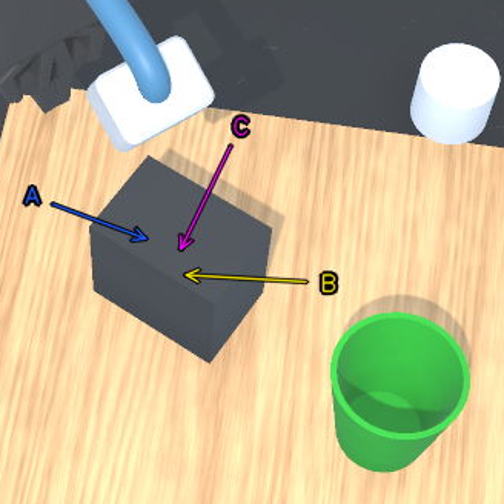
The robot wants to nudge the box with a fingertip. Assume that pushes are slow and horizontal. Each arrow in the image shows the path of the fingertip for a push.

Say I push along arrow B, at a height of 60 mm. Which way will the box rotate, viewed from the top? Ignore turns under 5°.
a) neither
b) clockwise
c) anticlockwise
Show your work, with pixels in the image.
The push goes from (306, 281) to (186, 275).
In the image, it goes mostly left.
The center of mass is at (179, 260). Projected to the push's height, it's at (179, 243).
The push's line passes below the center of mass.
Pushing left, below the center of mass, turns it clockwise.
Answer: b
